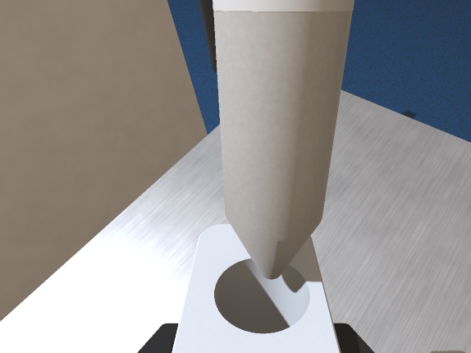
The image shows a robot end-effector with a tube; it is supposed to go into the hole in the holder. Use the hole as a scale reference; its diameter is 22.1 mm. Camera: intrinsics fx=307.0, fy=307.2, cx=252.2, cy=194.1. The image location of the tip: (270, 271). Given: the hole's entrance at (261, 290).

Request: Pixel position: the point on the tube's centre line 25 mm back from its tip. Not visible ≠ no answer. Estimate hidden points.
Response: (274, 182)

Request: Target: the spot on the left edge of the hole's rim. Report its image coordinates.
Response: (214, 288)

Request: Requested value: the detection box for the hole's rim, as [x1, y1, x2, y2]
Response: [214, 257, 309, 333]

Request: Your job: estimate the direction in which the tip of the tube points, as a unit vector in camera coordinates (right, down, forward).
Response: [0.00, 0.85, 0.52]

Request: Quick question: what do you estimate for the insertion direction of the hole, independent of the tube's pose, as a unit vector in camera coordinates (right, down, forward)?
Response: [0.00, 0.85, 0.52]

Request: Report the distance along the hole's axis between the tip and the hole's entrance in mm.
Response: 1 mm

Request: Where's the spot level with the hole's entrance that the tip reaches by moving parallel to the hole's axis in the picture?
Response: (270, 273)

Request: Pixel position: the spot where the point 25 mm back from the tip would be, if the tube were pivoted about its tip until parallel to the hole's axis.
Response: (274, 182)

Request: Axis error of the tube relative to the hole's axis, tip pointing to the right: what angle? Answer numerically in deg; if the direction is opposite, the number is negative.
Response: 0.0

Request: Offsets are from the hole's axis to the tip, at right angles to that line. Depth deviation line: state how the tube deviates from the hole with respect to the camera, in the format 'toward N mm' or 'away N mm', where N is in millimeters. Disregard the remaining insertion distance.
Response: away 5 mm

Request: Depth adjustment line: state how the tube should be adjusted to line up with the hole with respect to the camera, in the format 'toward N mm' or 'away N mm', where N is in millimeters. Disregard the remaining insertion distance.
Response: toward 5 mm

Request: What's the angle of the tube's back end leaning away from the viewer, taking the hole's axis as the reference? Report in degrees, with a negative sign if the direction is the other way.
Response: 0.0

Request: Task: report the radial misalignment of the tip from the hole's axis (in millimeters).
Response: 6
